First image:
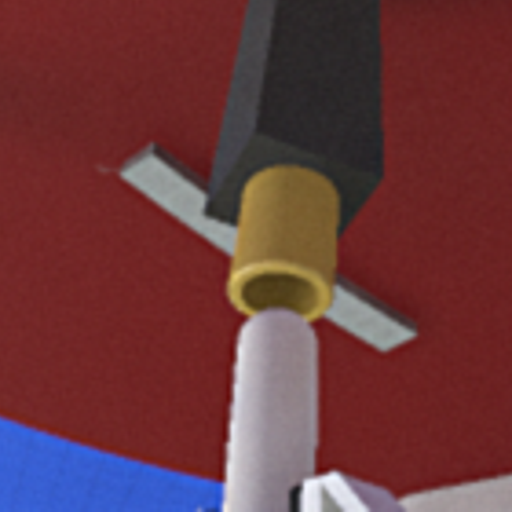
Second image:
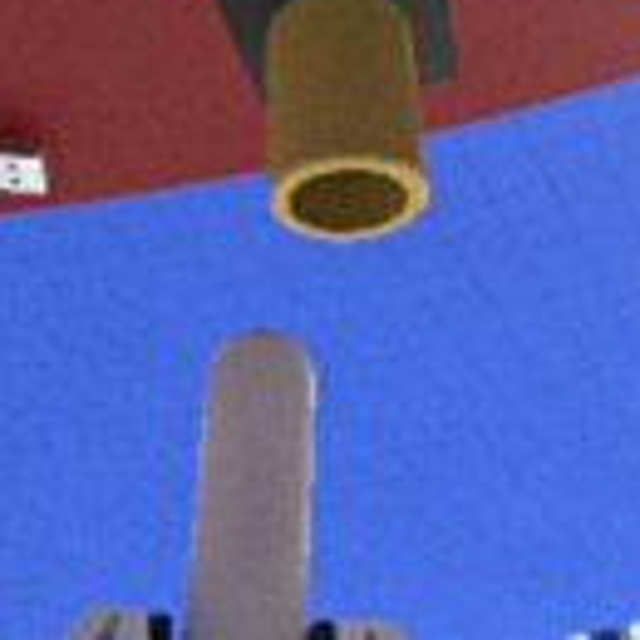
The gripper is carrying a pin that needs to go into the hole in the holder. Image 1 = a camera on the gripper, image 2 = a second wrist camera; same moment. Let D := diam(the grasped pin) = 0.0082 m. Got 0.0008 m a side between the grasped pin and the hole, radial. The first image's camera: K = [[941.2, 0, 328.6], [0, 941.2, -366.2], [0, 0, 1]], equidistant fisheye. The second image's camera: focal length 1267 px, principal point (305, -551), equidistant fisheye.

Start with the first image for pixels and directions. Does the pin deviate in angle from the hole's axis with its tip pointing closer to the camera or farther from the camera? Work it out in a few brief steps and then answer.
Tip at (278, 317)
20 mm back along its center line: (271, 461)
If it were straight, that would be at (263, 464)
The difference has a component of 3.5 px closer to the camera
At about 4.54 px/mm, that's 3.5 / 4.54 = 0.8 mm
Its back end leans asin(0.8 / 20) = 2° that way, so its tip points farther from the camera
Answer: Farther
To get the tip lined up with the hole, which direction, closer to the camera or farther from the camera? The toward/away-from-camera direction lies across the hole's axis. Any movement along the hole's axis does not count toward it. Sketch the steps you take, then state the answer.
The first image: tip at (278, 317), hole at (280, 296)
The second image: tip at (263, 334), hole at (348, 201)
Let g be the gap along the axis, d the offset away from the first image's camera, and s the offset to the right in the first image
s ≈ 0.0 mm
In the first image it looks 2.5 mm out along the axis: 0.77 g + 0.63 d = 2.5
In the second image it looks 10.8 mm out along the axis: 0.84 g - 0.28 d - 0.47 s = 10.8
Solving: g = 10.1 mm, d = -8.3 mm
Answer: Farther
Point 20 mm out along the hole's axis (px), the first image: (267, 424)
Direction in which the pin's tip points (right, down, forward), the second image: [0.03, -0.38, 0.92]
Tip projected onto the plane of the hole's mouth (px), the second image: (263, 232)
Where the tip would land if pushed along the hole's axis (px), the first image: (285, 254)
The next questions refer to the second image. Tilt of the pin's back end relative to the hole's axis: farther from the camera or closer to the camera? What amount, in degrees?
Closer, 1 degree
